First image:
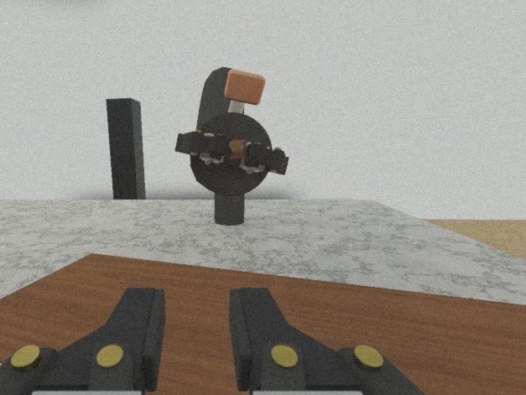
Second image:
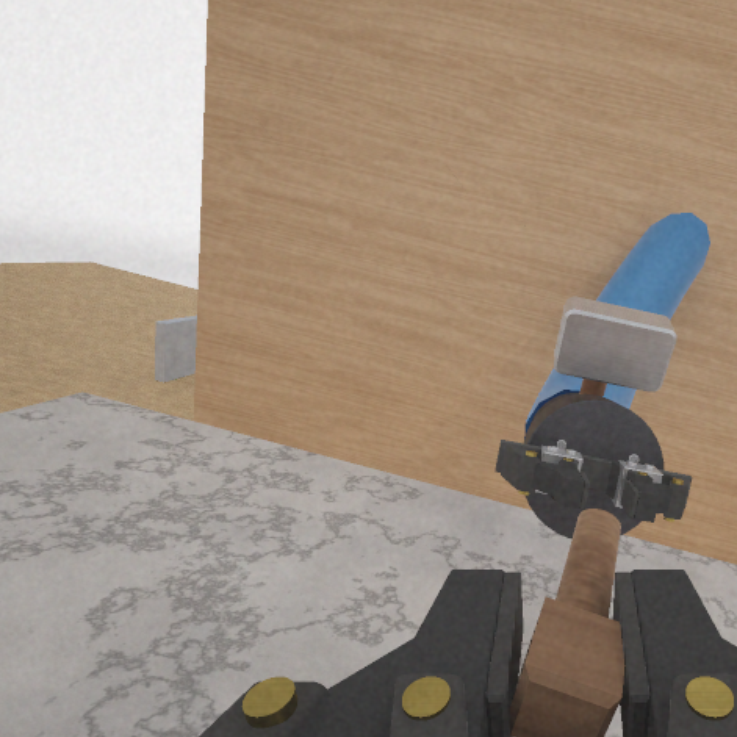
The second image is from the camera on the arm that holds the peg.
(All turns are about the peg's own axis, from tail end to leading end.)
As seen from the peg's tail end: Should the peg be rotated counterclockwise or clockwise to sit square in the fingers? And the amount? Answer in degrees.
Counterclockwise, 16°
